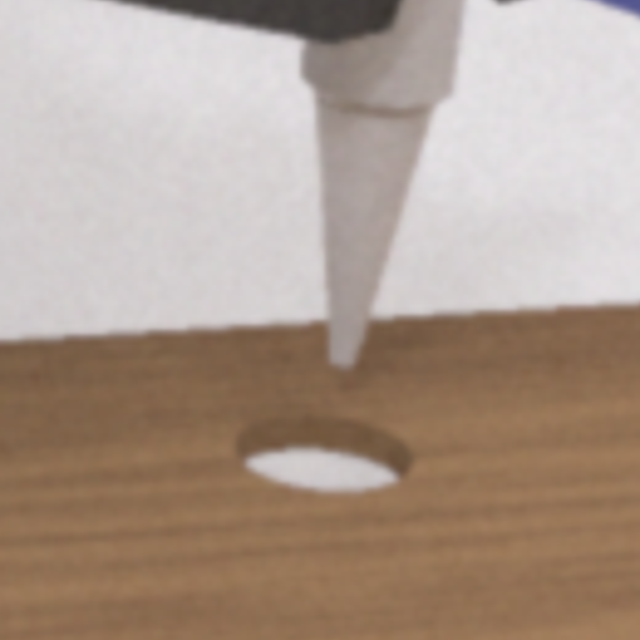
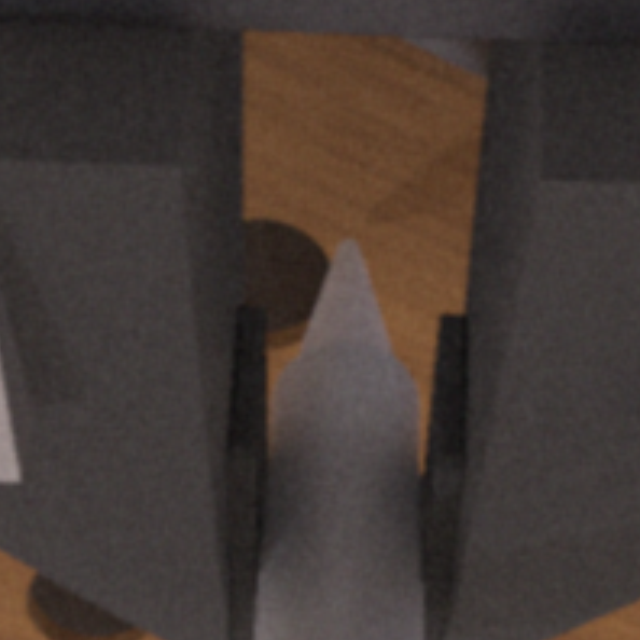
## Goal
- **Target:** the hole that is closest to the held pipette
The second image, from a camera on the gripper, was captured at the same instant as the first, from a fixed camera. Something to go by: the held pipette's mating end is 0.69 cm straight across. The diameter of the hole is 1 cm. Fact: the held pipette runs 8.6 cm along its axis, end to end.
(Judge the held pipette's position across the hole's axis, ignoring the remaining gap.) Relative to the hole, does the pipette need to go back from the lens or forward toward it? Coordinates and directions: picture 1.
Forward toward the lens, 7 mm.
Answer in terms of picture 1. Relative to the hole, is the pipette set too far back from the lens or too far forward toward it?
Too far back from the lens, 7 mm.
